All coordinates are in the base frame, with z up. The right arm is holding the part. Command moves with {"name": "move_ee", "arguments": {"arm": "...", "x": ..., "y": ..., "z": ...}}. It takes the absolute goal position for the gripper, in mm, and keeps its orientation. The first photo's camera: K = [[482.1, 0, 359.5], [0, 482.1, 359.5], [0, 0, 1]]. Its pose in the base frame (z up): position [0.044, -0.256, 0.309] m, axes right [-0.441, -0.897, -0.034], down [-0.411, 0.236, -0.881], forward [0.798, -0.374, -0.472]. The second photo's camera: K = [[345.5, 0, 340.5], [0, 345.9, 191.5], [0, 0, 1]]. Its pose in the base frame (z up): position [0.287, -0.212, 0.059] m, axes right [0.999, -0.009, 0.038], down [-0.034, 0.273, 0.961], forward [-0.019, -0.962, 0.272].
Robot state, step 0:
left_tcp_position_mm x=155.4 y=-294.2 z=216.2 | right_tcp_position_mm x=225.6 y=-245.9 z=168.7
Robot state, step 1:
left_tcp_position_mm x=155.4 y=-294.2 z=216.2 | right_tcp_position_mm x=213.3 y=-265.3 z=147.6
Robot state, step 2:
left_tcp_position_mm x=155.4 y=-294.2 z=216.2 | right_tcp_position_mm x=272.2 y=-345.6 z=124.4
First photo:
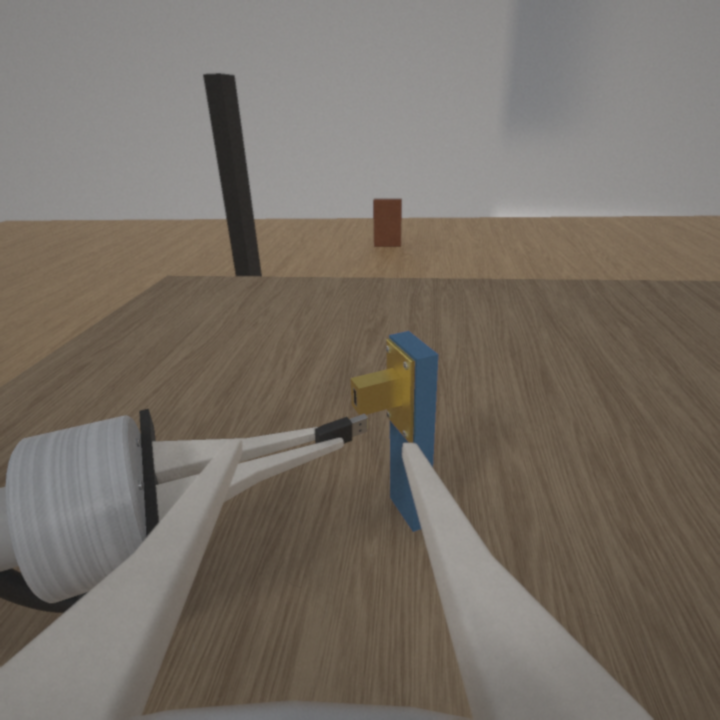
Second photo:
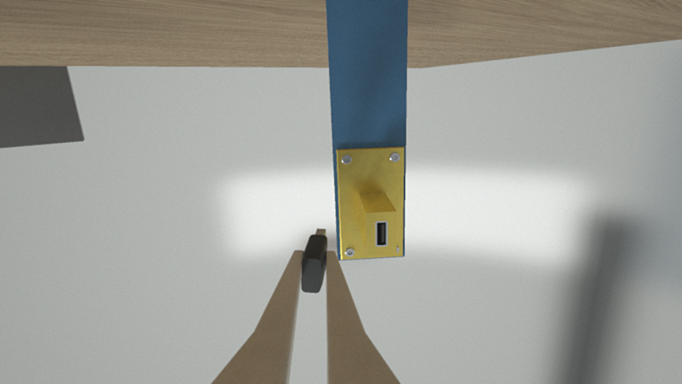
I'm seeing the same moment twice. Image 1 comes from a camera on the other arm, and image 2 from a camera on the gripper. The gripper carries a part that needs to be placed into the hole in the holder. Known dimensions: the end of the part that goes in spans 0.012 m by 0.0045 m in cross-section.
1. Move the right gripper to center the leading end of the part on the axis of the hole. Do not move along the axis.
{"name": "move_ee", "arguments": {"arm": "right", "x": 302.3, "y": -347.3, "z": 125.0}}
